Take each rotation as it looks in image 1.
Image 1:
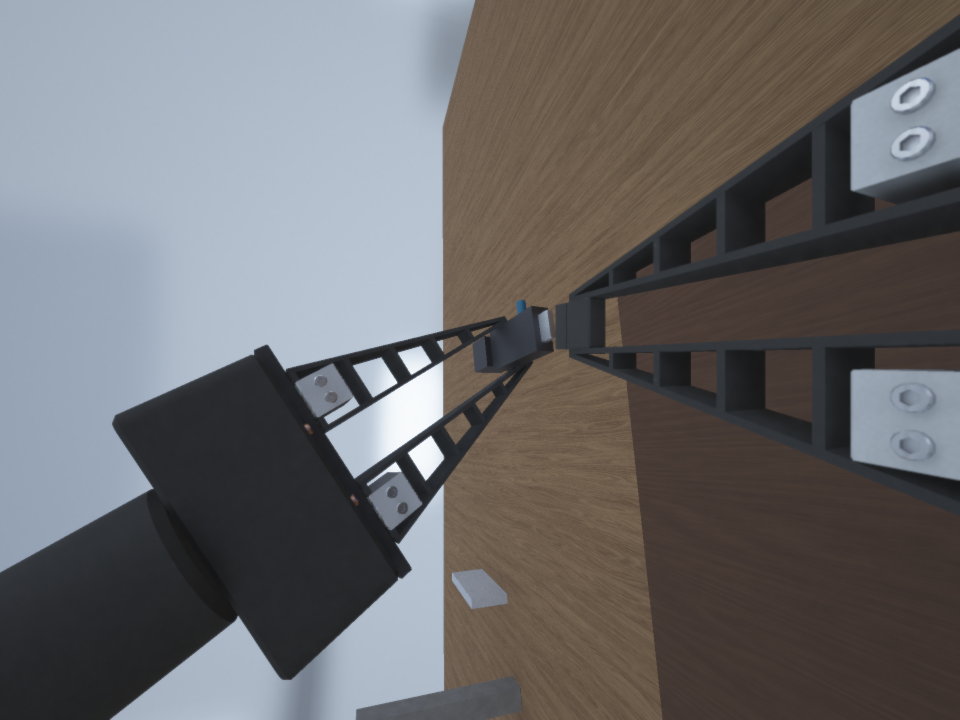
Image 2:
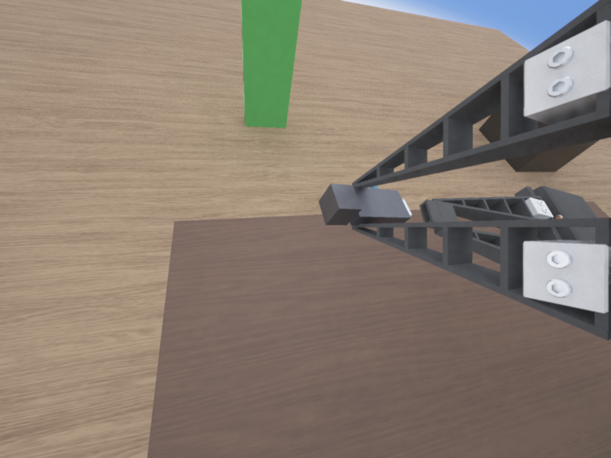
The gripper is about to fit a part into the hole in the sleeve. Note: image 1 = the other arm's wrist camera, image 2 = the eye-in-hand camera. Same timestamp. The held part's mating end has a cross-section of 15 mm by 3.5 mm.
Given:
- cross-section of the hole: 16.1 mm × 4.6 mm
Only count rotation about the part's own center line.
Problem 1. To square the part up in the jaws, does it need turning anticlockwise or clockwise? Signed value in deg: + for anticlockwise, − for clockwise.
30.8

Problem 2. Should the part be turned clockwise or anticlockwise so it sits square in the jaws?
anticlockwise

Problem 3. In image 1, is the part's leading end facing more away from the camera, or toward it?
toward
